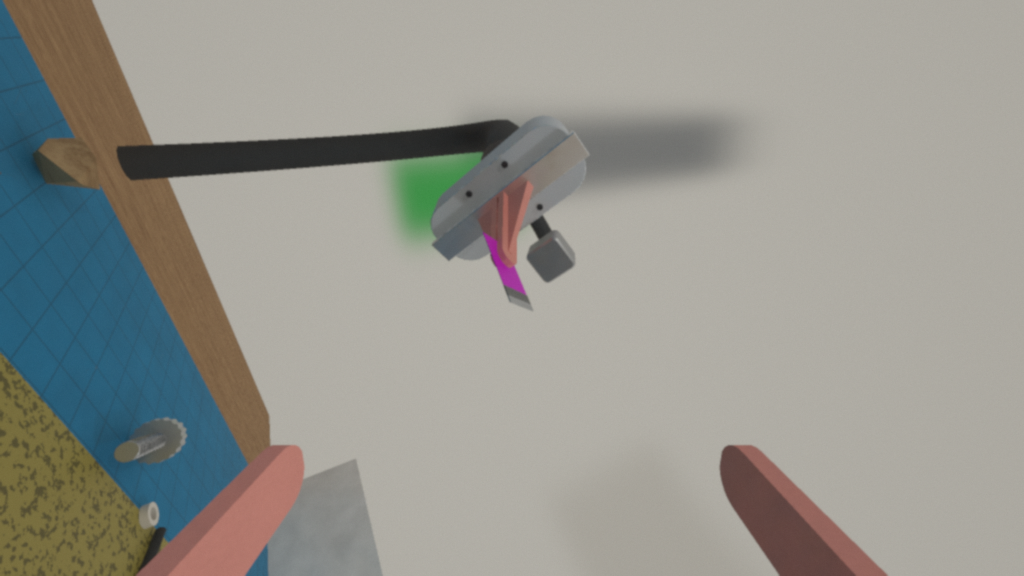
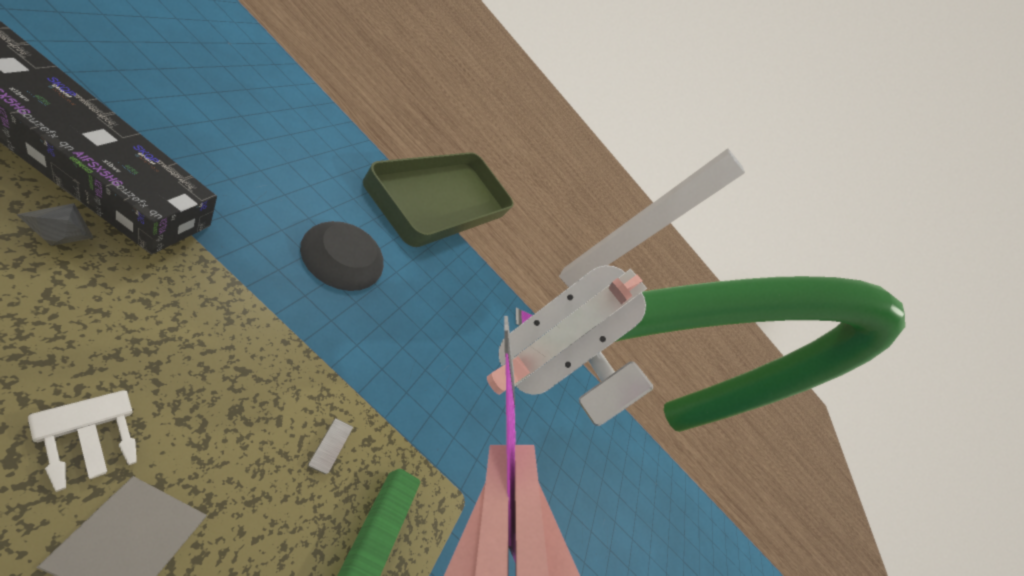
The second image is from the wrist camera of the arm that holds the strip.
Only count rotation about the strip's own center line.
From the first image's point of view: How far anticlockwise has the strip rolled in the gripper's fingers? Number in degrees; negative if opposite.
-3
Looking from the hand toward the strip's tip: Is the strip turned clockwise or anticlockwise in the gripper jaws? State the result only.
anticlockwise
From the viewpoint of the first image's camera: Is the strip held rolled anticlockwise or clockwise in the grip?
clockwise
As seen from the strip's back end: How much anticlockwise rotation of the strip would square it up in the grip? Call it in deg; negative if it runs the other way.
-3
